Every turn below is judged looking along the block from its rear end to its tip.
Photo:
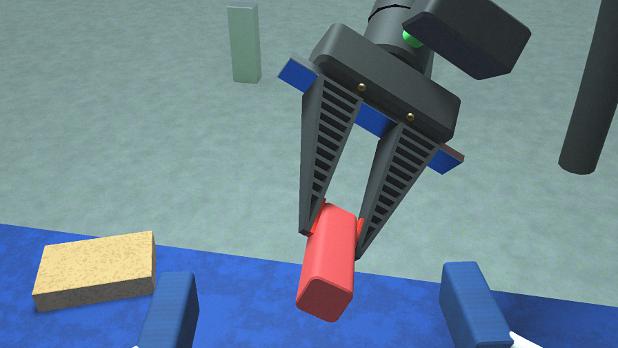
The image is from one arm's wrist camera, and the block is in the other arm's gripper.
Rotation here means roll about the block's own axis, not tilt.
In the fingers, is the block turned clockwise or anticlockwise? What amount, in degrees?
Clockwise, 5.4 degrees
